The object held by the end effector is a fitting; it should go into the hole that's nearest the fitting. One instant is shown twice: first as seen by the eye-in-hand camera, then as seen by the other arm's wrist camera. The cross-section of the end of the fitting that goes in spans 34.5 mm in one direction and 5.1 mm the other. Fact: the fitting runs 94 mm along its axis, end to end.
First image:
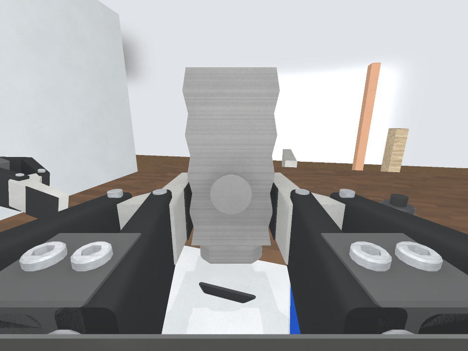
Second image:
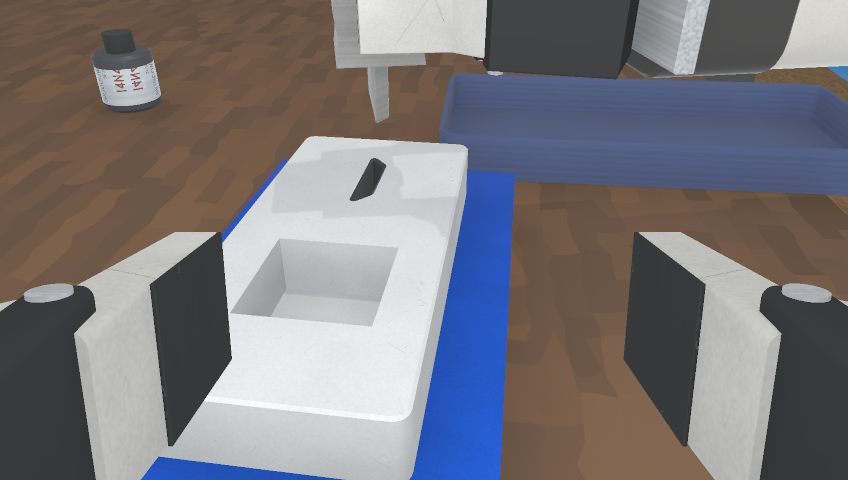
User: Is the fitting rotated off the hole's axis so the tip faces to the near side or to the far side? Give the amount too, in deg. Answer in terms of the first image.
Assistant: 0 degrees
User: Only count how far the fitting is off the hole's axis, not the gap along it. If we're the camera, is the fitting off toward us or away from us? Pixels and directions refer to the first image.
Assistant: toward us
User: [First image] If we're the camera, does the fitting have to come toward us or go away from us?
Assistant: away from us
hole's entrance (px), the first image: (225, 293)
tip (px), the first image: (231, 260)
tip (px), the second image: (379, 106)
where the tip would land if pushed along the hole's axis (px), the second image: (381, 173)
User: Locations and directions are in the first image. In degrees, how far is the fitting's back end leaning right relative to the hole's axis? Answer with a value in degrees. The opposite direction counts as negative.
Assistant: 0
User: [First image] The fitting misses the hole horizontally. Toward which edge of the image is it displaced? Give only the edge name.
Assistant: right
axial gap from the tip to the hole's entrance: 26.5 mm
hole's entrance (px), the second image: (370, 178)
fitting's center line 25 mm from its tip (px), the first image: (231, 219)
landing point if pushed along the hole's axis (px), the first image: (231, 299)
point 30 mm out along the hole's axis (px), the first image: (224, 250)
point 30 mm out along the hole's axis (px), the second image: (366, 100)
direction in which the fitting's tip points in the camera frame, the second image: [0.00, 0.86, 0.51]
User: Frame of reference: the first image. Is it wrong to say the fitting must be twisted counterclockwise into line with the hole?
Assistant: Yes
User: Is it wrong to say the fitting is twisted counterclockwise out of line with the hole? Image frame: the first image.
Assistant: No
